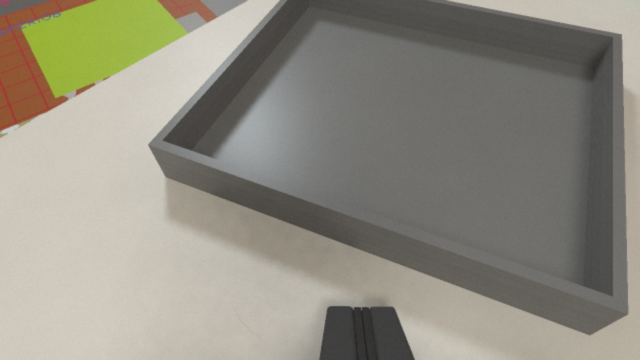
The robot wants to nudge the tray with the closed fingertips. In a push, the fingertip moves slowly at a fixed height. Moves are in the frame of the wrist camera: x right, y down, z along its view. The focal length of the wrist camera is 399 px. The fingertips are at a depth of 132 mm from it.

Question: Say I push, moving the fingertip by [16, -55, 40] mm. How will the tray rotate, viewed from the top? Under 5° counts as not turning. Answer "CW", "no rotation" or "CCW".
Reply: no rotation

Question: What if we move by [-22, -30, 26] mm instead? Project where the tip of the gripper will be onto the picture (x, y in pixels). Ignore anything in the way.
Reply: [299, 221]
